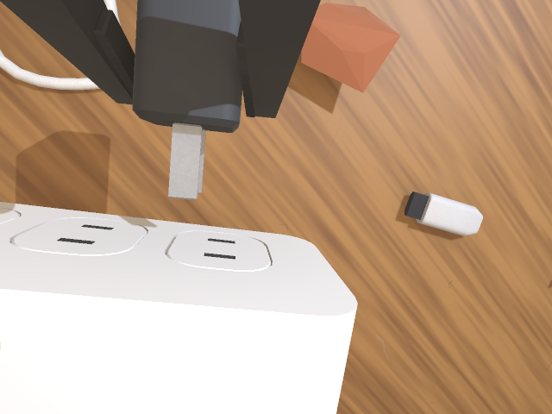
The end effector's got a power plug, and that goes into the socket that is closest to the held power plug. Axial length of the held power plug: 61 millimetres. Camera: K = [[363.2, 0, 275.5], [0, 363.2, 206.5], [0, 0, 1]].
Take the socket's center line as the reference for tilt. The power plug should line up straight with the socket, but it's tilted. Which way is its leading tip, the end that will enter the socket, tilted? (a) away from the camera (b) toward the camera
b

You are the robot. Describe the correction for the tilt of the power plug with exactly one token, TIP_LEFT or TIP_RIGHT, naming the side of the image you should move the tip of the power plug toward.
TIP_LEFT

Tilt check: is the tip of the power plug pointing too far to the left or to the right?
right

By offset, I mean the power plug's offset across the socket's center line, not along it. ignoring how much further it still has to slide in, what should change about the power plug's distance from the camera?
make it closer

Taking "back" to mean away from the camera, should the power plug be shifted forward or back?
forward

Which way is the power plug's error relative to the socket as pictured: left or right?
Left
